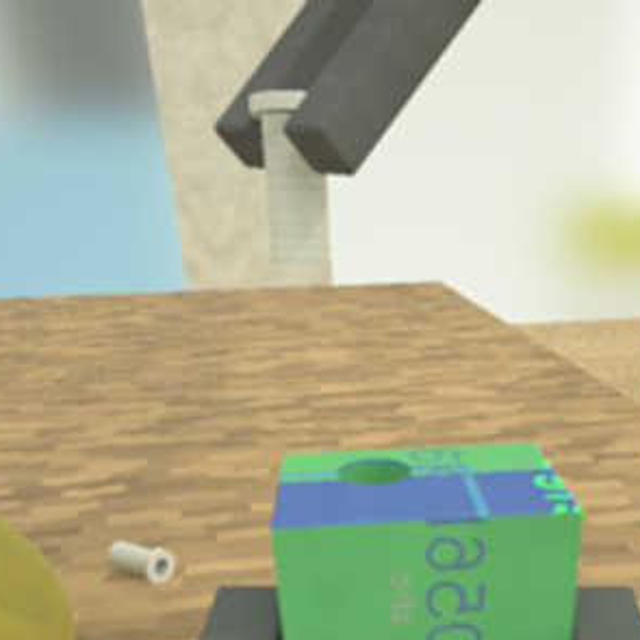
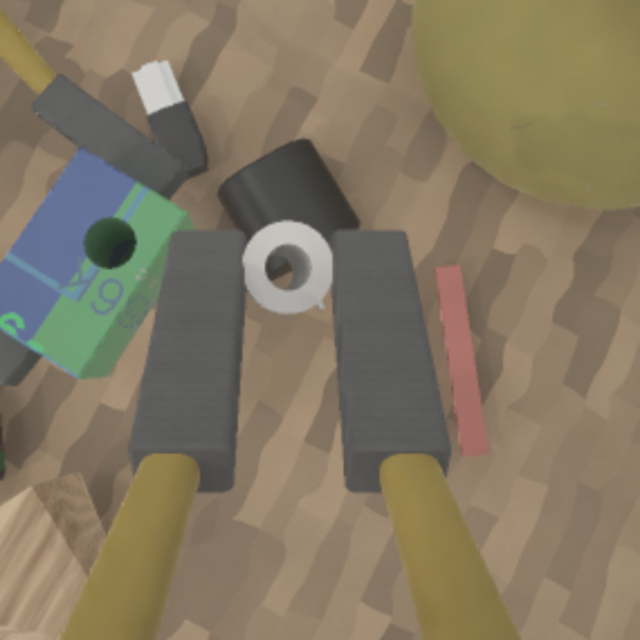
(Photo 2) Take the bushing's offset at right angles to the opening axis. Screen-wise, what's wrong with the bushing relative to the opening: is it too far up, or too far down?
It's too far down on the screen.
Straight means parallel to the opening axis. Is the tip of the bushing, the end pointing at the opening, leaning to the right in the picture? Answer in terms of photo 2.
No
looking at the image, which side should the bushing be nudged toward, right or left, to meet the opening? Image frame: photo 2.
left
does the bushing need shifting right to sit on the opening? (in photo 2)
no
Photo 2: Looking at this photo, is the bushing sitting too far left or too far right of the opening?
It's sitting too far right.
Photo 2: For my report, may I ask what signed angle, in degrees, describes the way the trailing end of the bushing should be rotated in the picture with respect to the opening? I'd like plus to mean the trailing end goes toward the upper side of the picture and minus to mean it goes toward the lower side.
+4.6°
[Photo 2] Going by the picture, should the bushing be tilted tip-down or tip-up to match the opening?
tip-down
